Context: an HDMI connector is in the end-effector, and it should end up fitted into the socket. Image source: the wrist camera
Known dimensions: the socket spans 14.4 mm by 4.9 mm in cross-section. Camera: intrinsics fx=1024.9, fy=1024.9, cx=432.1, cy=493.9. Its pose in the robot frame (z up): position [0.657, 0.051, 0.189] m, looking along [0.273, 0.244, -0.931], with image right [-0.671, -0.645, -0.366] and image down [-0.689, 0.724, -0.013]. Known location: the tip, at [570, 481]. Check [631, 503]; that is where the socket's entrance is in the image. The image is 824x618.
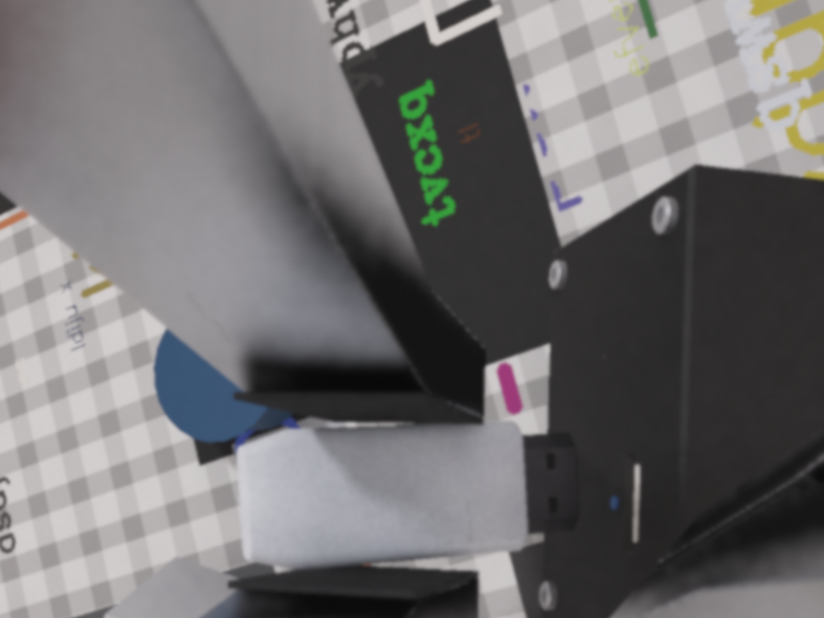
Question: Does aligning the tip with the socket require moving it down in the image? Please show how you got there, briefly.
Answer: Tip at [570, 481], socket at [631, 503]
Gap along the axis ≈ 8.7 mm
Pushed straight in, it lands at [626, 483]
Its miss has a component of 19.7 px up in the image
Scale that way ≈ 6.93 px/mm
Offset = 19.7 / 6.93 = 2.8 mm
So: yes

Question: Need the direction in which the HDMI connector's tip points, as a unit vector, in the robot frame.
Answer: [-0.48, -0.56, -0.68]

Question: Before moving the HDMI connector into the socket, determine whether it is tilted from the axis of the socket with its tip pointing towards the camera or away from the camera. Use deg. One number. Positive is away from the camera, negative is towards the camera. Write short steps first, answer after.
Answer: If it were straight, the HDMI connector would be seen about 68° from end-on
It's seen about 61° from end-on
Its back end leans 68 - 61 = 7° towards the camera, so its tip points away from the camera
So: 7

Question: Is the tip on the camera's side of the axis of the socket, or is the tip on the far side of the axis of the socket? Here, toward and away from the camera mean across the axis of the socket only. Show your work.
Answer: Tip at [570, 481], socket at [631, 503]
Gap along the axis ≈ 8.7 mm
Pushed straight in, it lands at [626, 483]
Its miss has a component of 5.1 px away from the camera
Scale that way ≈ 3.0 px/mm
Offset = 5.1 / 3.0 = 1.7 mm
So: far side
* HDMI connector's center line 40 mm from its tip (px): [297, 499]
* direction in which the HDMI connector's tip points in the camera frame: [0.93, -0.06, 0.37]
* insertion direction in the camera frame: [0.97, 0.03, 0.25]
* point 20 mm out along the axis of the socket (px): [498, 499]
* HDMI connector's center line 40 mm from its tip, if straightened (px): [290, 471]
